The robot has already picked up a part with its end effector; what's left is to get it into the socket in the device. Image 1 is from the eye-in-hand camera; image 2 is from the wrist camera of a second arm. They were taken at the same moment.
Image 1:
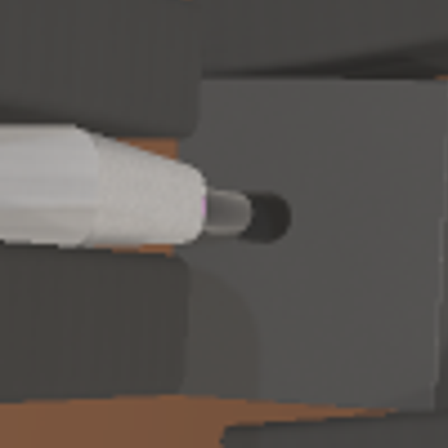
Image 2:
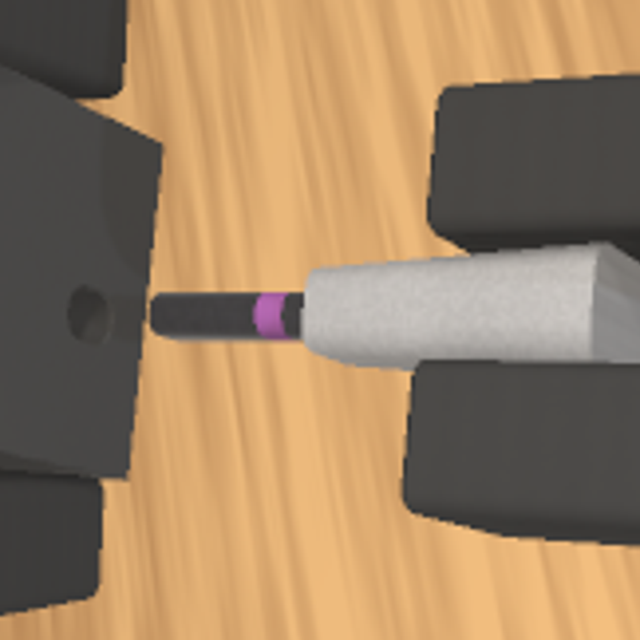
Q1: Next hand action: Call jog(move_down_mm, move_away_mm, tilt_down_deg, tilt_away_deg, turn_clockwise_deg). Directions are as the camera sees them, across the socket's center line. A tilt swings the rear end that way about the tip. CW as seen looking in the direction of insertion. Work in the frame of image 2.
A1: jog(0.0, 0.0, 0, 0, 0)
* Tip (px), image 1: (224, 212)
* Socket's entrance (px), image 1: (256, 216)
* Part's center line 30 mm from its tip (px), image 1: (60, 191)
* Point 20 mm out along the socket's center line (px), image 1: (159, 204)
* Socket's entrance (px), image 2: (91, 316)
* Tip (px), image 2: (165, 316)
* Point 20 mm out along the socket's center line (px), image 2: (310, 317)
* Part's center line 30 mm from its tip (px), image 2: (526, 318)
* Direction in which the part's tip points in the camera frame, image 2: [-0.82, -0.02, 0.58]
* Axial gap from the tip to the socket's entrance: 7.1 mm
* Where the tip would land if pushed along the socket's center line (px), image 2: (91, 316)
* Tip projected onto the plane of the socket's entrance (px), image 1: (256, 216)
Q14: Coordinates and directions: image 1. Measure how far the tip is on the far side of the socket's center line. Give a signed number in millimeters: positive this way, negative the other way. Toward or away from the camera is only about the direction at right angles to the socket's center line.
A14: 0.0
